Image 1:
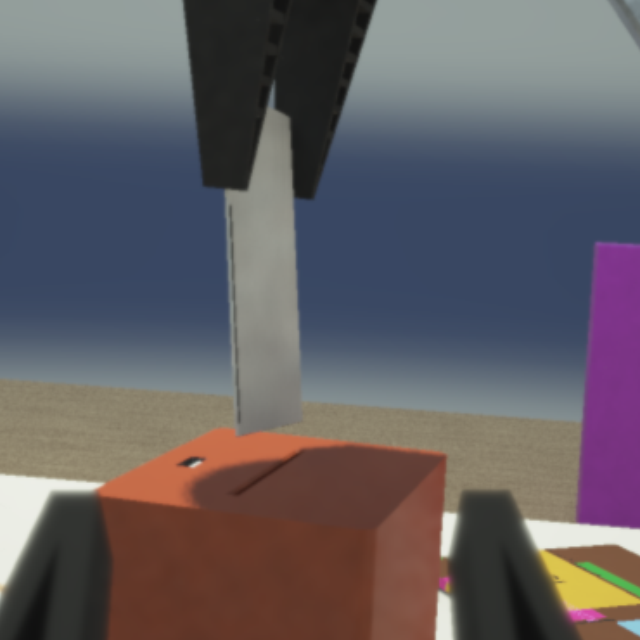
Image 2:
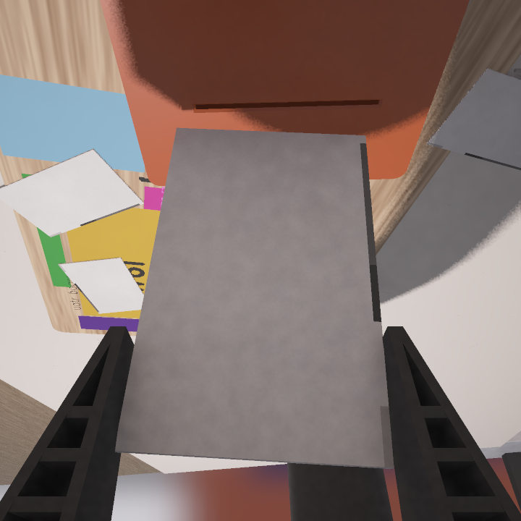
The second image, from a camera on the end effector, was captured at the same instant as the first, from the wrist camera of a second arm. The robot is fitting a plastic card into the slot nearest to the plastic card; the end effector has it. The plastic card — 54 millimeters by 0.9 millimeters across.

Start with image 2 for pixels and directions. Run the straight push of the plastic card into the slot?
Not yet. Swing the plastic card's back end 6.7° right and 6.4° to the near side, pivoting on its tip. Move the plastic card 6.0 mm right and 0.8 mm to the near side. Then guide it straight in.
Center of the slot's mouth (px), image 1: [268, 471]
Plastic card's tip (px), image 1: [271, 428]
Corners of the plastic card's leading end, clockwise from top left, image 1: [237, 436], [298, 422], [301, 422], [240, 436]
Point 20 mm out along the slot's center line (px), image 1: [272, 394]
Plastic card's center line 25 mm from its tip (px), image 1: [267, 333]
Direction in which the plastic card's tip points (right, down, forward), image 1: [0.04, 1.00, -0.04]
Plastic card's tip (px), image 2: [270, 132]
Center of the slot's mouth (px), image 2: [288, 106]
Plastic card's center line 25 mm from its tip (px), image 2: [266, 203]
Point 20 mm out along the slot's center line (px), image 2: [294, 150]
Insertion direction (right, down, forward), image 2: [-0.05, -0.81, 0.58]
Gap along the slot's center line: 9.8 mm
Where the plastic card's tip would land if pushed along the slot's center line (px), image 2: [268, 111]
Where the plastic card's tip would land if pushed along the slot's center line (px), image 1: [269, 465]
